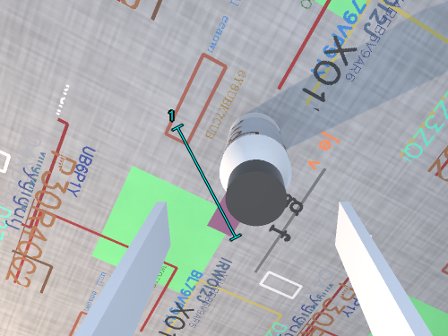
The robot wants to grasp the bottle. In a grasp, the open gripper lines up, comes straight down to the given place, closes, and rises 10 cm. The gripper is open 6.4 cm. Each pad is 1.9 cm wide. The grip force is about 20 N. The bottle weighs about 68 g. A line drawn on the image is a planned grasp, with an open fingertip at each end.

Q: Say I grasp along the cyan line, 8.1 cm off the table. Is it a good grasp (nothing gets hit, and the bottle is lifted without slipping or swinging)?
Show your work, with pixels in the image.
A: Open fingertips: (177, 127) and (235, 237)
Way in: clear.
The fingers overlap it by 1.0 cm from their tips.
They only catch its edge, so the first finger pushes it aside.
Answer: No
